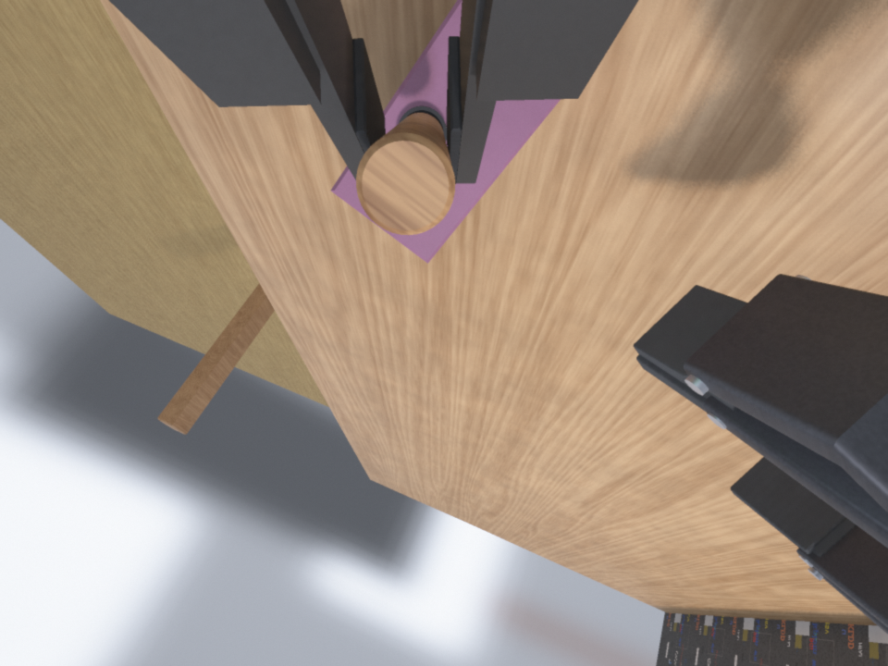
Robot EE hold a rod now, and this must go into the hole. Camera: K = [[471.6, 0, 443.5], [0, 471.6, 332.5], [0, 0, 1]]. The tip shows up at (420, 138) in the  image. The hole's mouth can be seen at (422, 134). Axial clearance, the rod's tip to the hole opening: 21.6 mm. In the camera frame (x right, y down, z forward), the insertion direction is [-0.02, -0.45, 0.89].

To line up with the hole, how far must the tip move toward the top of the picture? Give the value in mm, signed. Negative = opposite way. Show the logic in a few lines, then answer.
Tip at (420, 138), hole at (422, 134)
Gap along the axis ≈ 21.6 mm
Pushed straight in, it lands at (422, 134)
Its miss has a component of 0.1 px toward the bottom of the picture
Scale that way ≈ 2.7 px/mm
Offset = 0.1 / 2.7 = 0.0 mm
Answer: 0.0

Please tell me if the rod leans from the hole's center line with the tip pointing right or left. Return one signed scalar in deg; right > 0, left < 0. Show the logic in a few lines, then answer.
Tip at (420, 138)
50 mm back along its center line: (415, 154)
If it were straight, that would be at (415, 154)
The difference has a component of 0.2 px right
At about 3.77 px/mm, that's 0.2 / 3.77 = 0.1 mm
Its rear end leans asin(0.1 / 50) = 0° that way
Answer: 0

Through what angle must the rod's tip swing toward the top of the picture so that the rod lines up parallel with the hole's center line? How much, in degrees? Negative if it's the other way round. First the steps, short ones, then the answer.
Tip at (420, 138)
50 mm back along its center line: (415, 154)
If it were straight, that would be at (415, 154)
The difference has a component of 0.4 px toward the top of the picture
At about 4.0 px/mm, that's 0.4 / 4.0 = 0.1 mm
Its rear end leans asin(0.1 / 50) = 0° that way
Answer: 0

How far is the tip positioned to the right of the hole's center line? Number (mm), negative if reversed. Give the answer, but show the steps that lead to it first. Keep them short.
Tip at (420, 138), hole at (422, 134)
Gap along the axis ≈ 21.6 mm
Pushed straight in, it lands at (422, 134)
Its miss has a component of 0.0 px left
Scale that way ≈ 2.5 px/mm
Offset = 0.0 / 2.5 = 0.0 mm
Answer: 0.0

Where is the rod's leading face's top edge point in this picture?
(420, 116)

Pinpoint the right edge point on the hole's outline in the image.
(443, 134)

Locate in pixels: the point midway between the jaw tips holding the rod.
(416, 151)

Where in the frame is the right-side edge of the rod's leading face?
(441, 138)

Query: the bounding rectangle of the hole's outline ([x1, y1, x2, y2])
[400, 110, 443, 157]

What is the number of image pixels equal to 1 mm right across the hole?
2.5

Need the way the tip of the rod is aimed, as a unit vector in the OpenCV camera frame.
[-0.02, -0.45, 0.89]

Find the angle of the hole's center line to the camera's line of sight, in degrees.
4°
